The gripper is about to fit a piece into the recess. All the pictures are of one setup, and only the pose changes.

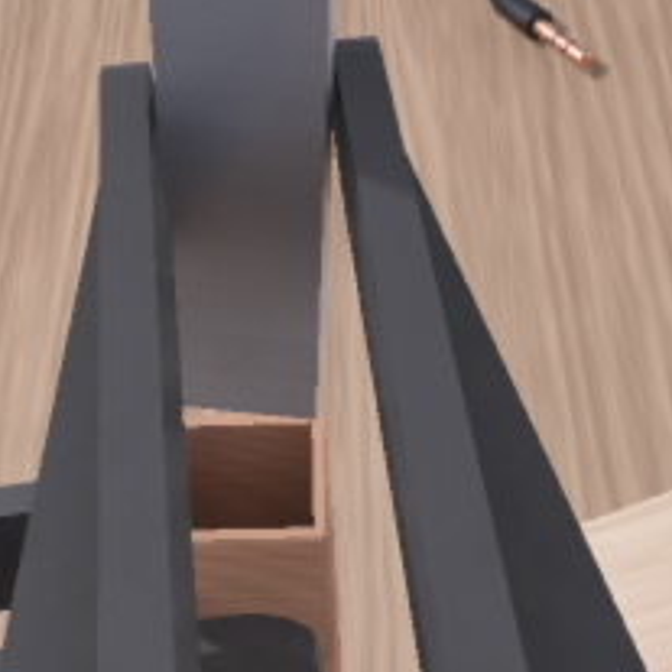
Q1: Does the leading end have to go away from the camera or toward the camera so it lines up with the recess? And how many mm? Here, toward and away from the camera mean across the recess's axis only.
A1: toward, 2.6 mm
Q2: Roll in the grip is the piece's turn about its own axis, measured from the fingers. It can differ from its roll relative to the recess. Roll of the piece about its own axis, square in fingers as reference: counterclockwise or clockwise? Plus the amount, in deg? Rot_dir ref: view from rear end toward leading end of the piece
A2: clockwise, 12 degrees
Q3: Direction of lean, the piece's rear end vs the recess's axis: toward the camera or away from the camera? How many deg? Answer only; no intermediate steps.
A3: 0 degrees
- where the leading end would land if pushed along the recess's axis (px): (261, 452)

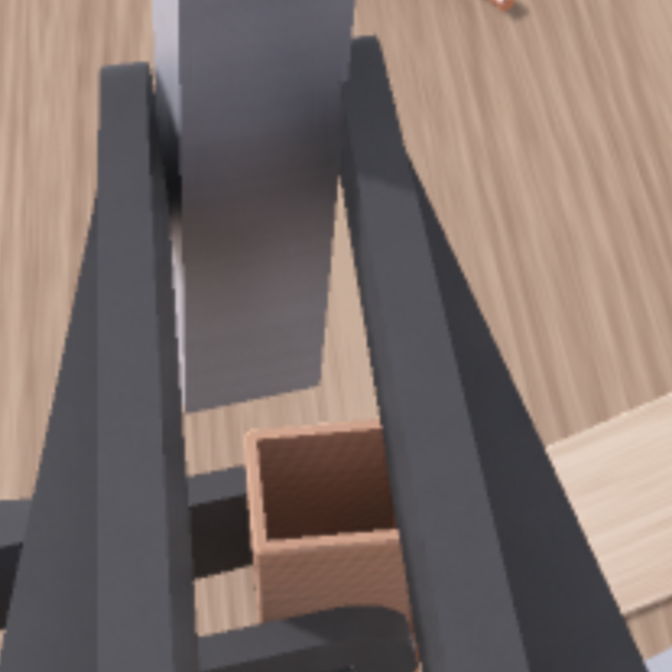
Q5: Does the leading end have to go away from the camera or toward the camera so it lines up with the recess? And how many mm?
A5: toward, 0.1 mm
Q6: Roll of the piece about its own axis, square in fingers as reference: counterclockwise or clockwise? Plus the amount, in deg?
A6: counterclockwise, 10 degrees
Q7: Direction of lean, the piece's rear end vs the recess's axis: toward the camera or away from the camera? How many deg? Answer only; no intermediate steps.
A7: away, 1 degree
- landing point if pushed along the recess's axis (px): (250, 484)

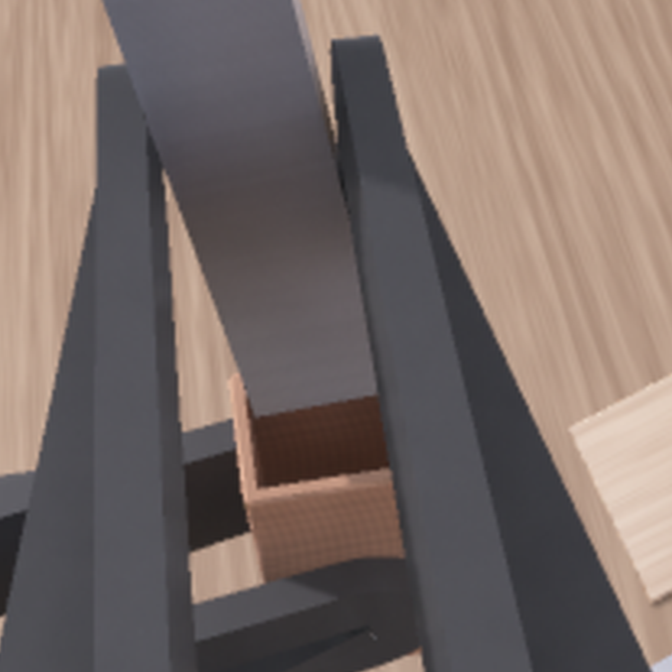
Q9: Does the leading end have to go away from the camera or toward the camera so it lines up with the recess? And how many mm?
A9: toward, 2.7 mm
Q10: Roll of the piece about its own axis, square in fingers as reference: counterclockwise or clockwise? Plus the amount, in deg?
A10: 0 degrees
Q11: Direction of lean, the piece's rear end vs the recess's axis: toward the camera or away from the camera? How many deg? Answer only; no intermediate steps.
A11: away, 3 degrees
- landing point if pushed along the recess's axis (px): (324, 400)

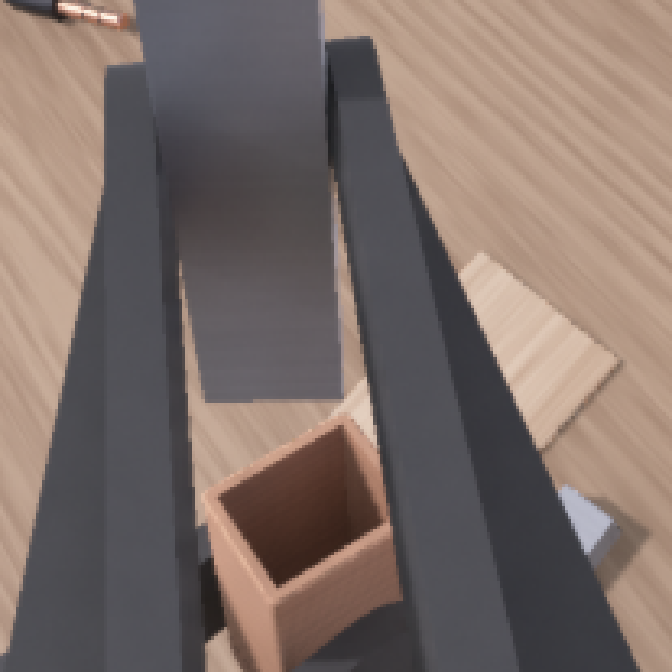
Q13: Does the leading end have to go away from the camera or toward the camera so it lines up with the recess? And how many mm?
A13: toward, 4.7 mm
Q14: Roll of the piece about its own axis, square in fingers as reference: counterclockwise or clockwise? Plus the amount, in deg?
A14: clockwise, 7 degrees
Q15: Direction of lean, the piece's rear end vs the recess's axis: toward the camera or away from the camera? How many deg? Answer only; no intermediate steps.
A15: away, 1 degree
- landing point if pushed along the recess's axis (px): (287, 469)

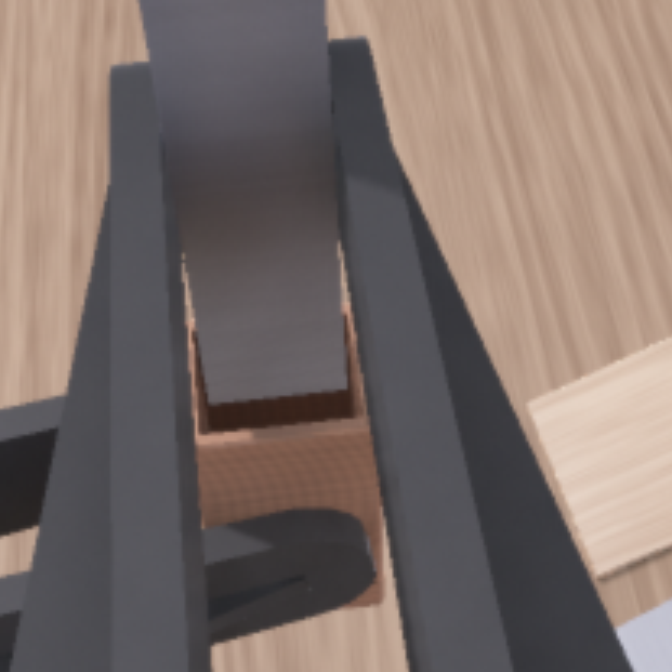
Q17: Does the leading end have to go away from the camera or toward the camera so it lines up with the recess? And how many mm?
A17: 0.0 mm
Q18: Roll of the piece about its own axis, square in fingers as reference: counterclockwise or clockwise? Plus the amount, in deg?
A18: 0 degrees
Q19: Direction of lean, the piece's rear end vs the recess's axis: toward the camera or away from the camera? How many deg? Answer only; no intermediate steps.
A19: 0 degrees
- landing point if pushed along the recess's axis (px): (275, 372)
